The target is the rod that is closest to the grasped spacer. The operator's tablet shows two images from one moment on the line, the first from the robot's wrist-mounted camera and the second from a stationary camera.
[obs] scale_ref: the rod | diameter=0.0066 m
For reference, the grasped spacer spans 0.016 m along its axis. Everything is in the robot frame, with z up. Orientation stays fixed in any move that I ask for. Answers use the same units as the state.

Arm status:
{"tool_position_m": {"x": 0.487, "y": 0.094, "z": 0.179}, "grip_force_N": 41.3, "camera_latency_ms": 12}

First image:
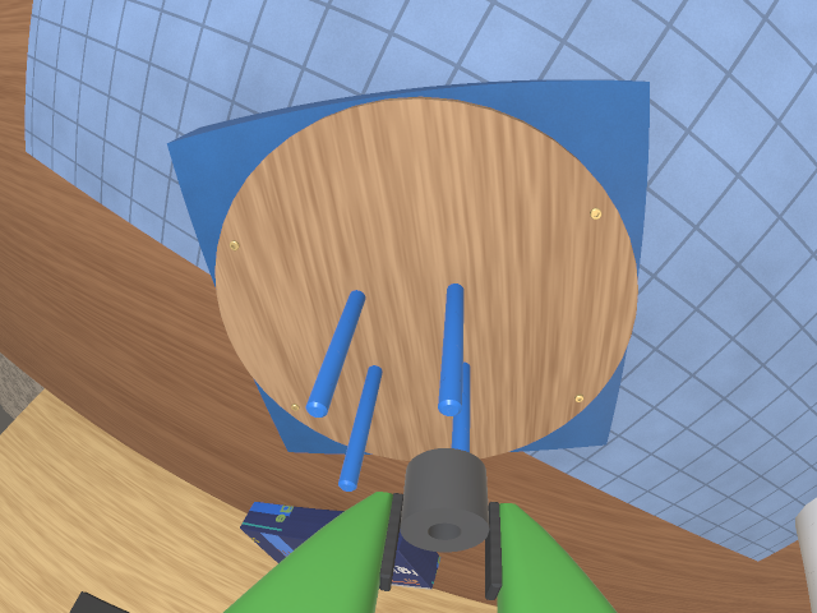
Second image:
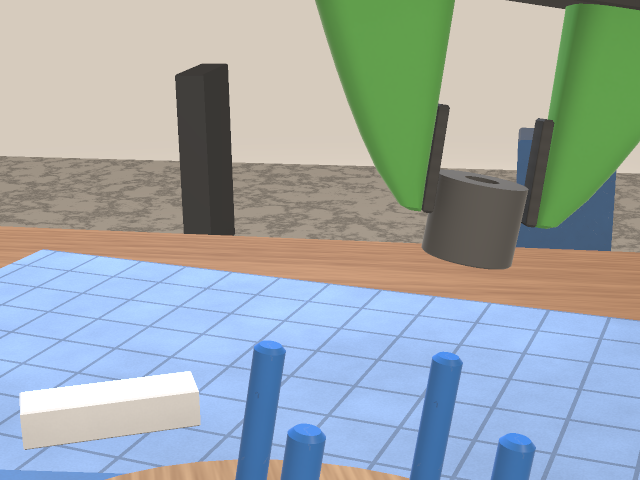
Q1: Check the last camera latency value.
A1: 12 ms
